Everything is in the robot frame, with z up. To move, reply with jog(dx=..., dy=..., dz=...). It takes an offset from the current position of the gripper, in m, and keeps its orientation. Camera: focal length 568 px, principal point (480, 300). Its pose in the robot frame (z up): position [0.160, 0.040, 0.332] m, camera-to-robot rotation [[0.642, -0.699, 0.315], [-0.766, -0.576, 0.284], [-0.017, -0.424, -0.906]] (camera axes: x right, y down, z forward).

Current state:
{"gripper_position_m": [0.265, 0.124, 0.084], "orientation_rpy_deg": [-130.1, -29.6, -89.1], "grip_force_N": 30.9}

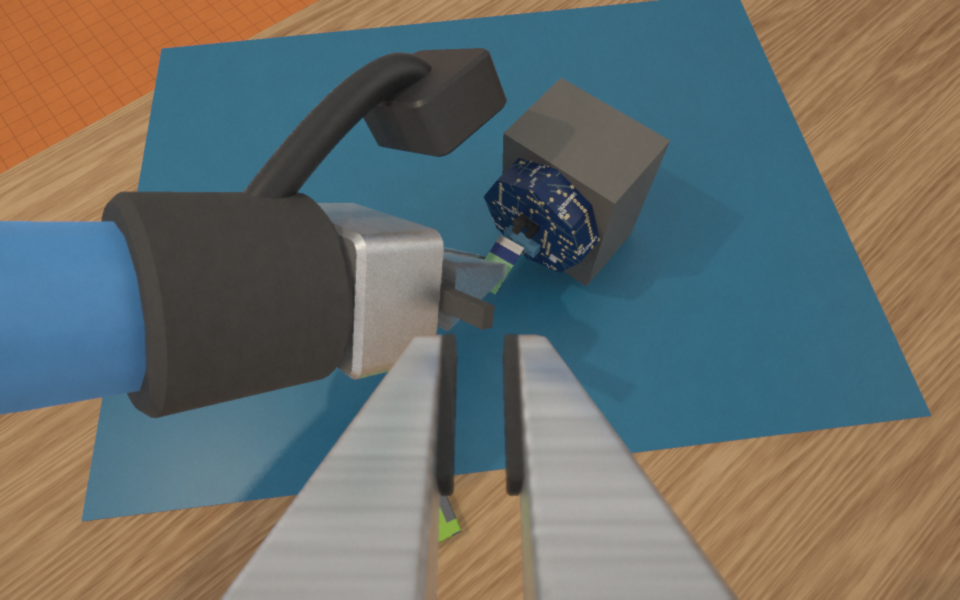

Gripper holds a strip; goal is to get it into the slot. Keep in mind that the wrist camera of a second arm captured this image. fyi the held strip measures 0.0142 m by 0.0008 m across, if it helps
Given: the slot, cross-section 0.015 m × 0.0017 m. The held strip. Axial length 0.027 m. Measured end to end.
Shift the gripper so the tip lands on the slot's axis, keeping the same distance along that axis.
jog(dx=0.000, dy=-0.002, dz=-0.005)
